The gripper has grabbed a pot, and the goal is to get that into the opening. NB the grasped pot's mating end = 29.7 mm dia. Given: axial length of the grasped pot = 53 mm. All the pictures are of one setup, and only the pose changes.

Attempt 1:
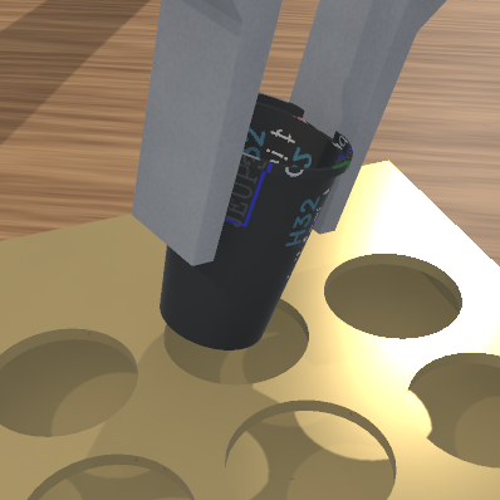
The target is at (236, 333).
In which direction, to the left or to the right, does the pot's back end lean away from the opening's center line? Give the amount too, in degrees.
right, 16 degrees

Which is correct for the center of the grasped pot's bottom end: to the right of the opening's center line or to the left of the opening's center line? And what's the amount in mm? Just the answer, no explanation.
left, 6.5 mm

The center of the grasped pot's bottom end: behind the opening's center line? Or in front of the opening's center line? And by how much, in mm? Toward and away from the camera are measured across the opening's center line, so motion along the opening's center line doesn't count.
behind, 1.1 mm
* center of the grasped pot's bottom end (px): (212, 316)
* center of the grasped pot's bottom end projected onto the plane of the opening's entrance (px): (213, 331)
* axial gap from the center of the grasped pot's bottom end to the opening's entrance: 5.6 mm

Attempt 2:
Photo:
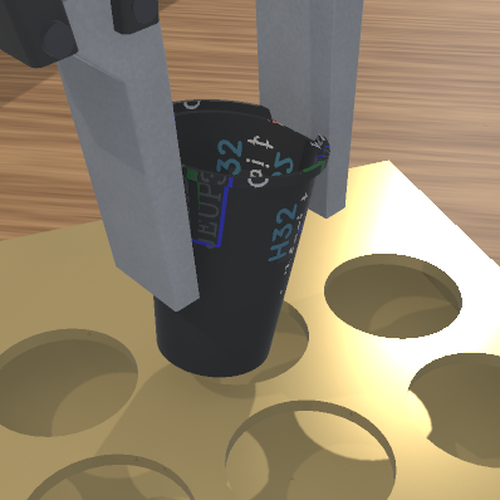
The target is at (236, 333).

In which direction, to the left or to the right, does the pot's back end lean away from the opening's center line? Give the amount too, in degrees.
right, 7 degrees

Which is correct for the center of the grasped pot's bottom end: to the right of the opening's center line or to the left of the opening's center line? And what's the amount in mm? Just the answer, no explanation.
left, 6.2 mm

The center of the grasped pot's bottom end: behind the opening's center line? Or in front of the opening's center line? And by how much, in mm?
in front, 12.5 mm
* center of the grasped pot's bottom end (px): (213, 341)
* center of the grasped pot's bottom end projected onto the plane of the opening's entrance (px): (214, 364)
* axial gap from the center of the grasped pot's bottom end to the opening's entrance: 8.3 mm

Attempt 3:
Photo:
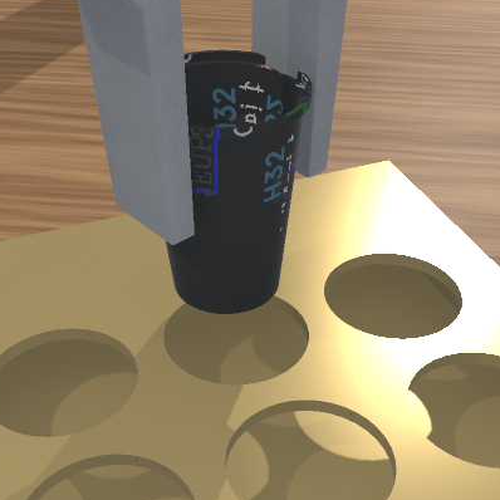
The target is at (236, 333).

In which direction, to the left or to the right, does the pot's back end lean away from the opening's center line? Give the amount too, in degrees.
0 degrees

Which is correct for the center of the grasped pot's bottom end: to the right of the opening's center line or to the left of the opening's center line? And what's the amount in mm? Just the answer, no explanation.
left, 2.4 mm

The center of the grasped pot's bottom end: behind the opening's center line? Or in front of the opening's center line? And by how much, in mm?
behind, 12.1 mm
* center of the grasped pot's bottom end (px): (226, 280)
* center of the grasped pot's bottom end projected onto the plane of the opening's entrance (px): (227, 306)
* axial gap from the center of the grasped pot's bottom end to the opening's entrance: 9.3 mm

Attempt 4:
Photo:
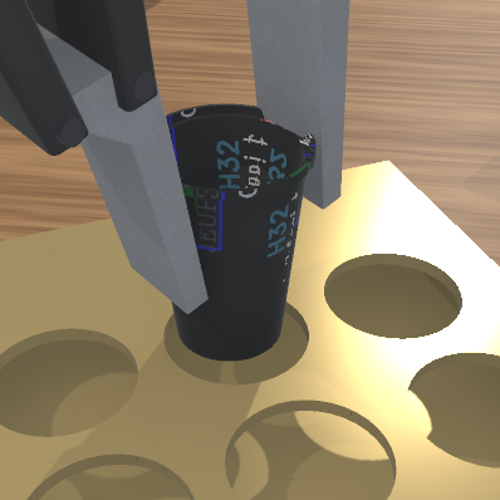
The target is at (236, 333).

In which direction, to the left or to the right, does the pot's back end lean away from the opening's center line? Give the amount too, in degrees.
0 degrees

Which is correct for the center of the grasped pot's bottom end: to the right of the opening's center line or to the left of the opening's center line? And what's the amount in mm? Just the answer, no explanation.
left, 1.9 mm

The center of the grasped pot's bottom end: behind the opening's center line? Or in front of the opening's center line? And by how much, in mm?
behind, 3.2 mm
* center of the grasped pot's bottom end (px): (229, 325)
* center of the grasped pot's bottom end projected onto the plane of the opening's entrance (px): (229, 326)
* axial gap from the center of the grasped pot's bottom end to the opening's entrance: 0.2 mm

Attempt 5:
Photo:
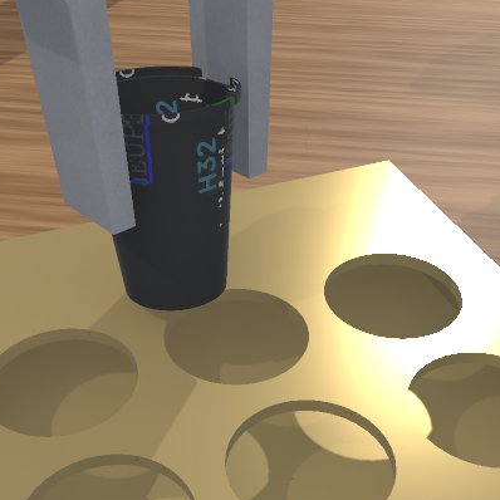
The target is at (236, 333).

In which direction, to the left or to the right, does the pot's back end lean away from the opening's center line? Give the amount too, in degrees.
left, 1 degree

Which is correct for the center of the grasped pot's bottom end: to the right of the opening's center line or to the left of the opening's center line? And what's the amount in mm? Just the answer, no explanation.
left, 16.5 mm

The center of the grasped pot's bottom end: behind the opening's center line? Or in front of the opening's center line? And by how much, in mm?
behind, 18.8 mm
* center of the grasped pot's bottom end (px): (176, 284)
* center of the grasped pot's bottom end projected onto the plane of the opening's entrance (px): (177, 295)
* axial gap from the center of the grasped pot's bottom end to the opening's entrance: 4.0 mm

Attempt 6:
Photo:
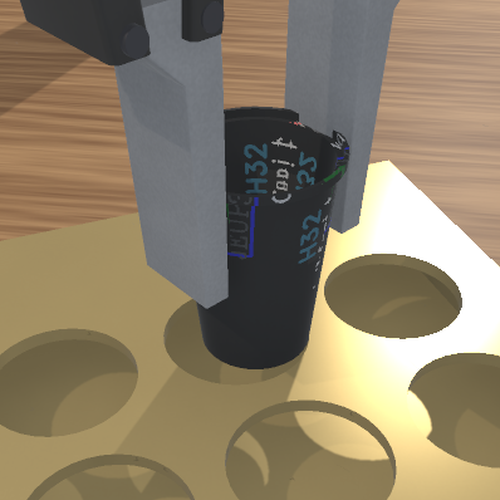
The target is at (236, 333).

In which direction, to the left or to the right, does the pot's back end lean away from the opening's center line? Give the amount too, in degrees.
0 degrees

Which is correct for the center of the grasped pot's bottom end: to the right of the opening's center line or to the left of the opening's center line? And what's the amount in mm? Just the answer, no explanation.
right, 5.4 mm

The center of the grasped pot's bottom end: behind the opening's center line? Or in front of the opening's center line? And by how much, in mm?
in front, 1.6 mm
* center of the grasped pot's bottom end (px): (255, 332)
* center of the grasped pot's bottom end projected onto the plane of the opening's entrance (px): (255, 337)
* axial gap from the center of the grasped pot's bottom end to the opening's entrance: 1.7 mm

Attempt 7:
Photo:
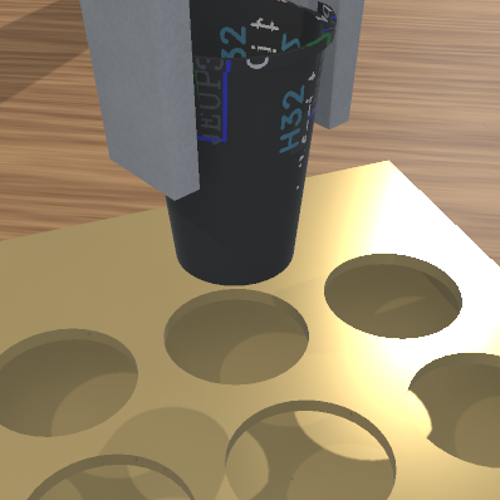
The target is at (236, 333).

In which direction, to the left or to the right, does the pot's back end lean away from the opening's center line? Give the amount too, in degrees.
0 degrees

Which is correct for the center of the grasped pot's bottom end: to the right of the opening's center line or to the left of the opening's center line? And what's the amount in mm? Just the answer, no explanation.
0.0 mm

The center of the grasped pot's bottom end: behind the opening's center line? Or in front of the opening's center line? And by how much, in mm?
0.0 mm
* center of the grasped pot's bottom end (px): (234, 249)
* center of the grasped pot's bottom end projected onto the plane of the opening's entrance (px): (236, 333)
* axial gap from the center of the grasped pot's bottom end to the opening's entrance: 27.6 mm
